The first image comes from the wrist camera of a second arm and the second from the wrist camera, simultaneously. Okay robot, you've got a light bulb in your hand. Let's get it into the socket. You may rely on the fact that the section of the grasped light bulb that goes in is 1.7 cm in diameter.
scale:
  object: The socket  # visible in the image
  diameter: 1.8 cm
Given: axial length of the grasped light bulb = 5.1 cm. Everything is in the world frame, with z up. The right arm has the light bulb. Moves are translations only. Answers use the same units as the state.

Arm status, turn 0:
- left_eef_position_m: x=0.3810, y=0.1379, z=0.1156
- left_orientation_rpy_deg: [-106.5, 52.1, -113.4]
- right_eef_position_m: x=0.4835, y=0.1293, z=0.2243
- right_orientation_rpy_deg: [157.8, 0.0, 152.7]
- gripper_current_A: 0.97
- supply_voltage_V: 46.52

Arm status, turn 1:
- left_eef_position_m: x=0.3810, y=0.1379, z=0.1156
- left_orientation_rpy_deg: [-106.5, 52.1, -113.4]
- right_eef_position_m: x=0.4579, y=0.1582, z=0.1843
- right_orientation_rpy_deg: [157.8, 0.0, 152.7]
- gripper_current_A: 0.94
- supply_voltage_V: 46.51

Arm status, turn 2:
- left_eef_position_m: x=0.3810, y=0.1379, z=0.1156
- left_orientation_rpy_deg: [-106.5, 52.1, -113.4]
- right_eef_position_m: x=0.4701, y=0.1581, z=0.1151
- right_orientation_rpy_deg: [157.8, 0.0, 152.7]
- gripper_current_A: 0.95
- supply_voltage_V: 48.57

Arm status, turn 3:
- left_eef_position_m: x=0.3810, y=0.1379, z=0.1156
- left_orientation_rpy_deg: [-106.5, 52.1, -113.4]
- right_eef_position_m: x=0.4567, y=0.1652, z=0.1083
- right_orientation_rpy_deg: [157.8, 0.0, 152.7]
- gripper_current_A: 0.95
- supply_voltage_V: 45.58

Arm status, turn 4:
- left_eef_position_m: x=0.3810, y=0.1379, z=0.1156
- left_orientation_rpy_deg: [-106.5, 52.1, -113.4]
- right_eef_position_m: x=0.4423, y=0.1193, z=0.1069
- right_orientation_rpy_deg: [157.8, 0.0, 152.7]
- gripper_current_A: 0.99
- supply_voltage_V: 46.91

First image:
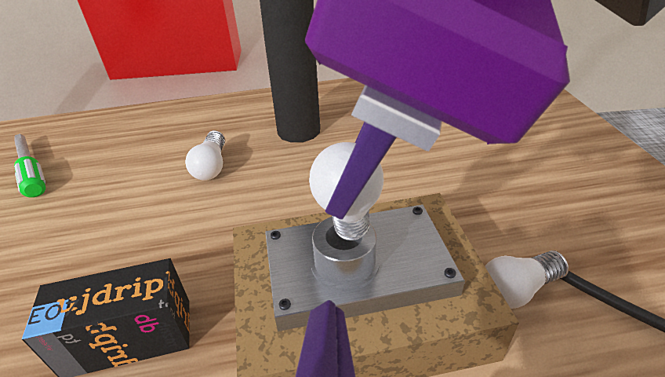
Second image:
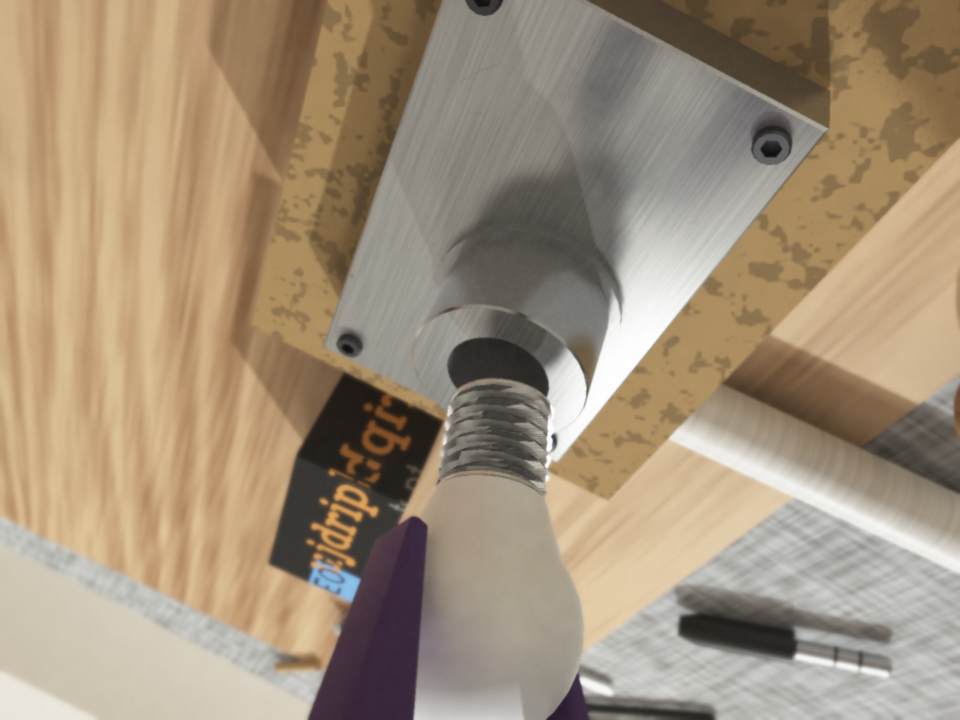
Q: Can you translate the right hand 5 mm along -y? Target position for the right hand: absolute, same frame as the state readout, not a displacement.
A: x=0.4423, y=0.1143, z=0.1069
